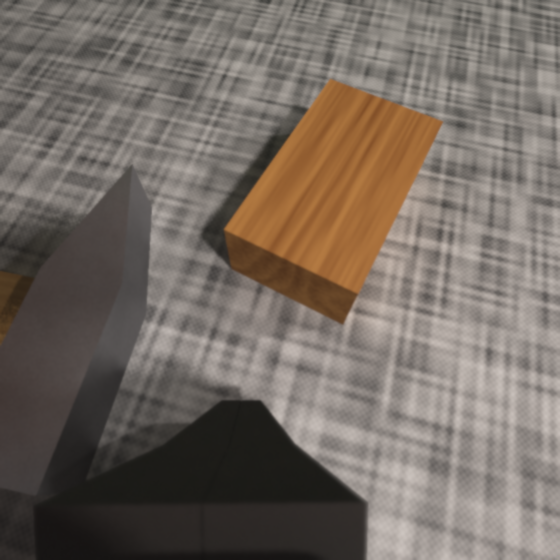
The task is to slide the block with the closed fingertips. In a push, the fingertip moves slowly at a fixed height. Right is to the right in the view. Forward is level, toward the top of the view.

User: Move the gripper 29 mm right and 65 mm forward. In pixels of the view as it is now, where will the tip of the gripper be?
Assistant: (318, 249)

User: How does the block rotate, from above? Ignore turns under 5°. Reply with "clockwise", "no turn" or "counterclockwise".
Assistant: no turn

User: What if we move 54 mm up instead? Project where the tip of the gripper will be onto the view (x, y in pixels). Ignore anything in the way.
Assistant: (225, 384)

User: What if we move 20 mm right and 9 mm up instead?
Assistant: (302, 411)

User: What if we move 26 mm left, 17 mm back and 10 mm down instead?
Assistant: (166, 469)

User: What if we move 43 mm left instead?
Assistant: (114, 415)
